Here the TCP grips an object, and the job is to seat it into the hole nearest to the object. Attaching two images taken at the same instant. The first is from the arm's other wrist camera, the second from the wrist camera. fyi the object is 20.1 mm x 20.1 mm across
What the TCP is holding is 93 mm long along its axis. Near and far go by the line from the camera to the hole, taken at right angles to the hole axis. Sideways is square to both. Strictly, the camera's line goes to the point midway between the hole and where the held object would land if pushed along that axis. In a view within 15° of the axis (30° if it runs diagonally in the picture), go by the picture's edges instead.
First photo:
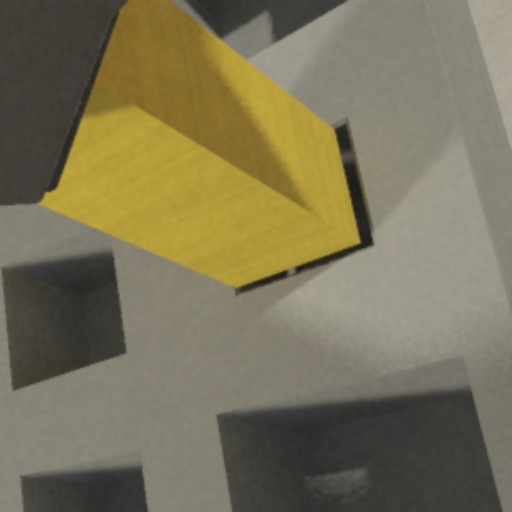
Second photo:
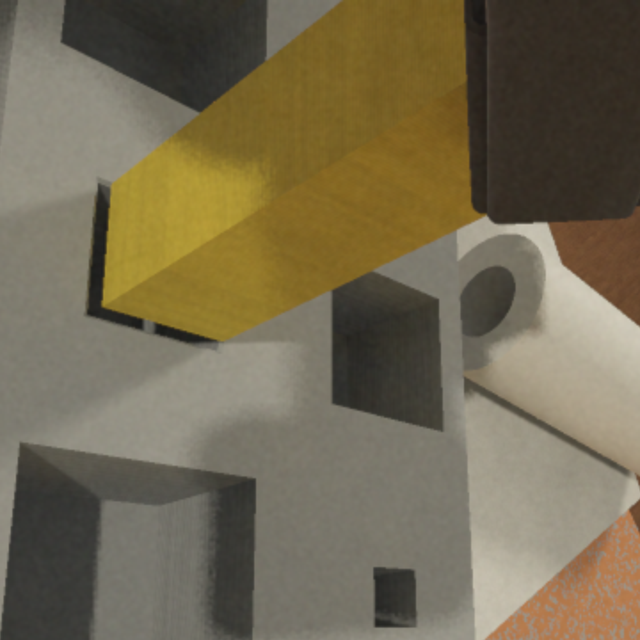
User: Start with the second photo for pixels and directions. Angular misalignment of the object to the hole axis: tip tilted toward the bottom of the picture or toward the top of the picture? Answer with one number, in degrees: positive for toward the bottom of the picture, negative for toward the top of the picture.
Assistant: 0
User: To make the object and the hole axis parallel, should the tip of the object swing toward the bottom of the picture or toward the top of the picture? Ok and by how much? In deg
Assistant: 0°
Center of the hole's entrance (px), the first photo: (289, 210)
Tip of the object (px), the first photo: (283, 211)
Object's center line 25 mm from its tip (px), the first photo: (202, 164)
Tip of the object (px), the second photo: (169, 265)
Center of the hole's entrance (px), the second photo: (162, 269)
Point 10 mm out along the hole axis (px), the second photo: (197, 247)
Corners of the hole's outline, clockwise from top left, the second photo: (99, 181), (224, 231), (220, 350), (88, 314)
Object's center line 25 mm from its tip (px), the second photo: (266, 205)
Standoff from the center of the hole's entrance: 0.001 m
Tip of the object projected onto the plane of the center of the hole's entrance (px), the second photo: (165, 268)
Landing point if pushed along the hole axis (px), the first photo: (286, 213)
